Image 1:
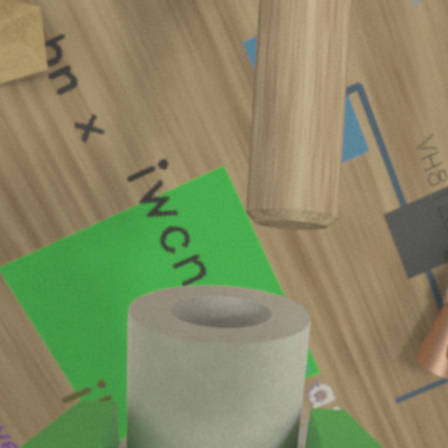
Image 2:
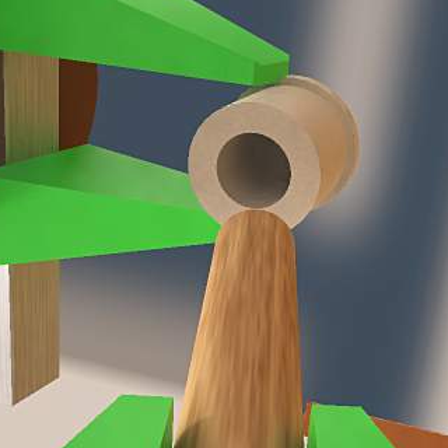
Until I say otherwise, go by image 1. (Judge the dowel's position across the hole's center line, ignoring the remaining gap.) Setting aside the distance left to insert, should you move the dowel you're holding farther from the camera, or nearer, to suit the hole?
Nearer
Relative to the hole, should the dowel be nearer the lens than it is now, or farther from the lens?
Nearer
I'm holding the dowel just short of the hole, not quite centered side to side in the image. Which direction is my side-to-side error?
Rightward.
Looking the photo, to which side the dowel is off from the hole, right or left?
Right
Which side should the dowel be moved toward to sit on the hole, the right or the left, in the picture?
left
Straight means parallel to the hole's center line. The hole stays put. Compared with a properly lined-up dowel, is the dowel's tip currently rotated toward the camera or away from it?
The tip is rotated 17° toward the camera.
